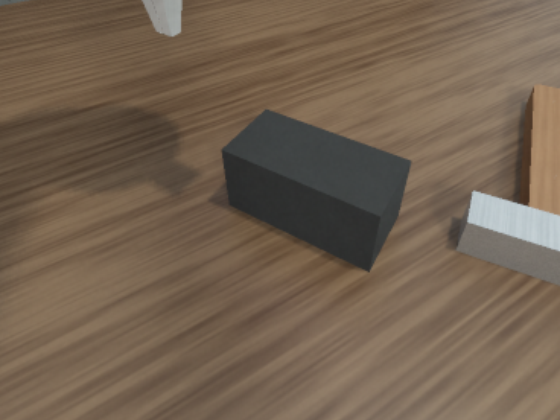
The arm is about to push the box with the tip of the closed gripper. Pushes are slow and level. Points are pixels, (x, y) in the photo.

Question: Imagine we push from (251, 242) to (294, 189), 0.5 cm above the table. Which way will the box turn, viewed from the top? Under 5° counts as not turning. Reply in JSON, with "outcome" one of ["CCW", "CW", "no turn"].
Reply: {"outcome": "CW"}
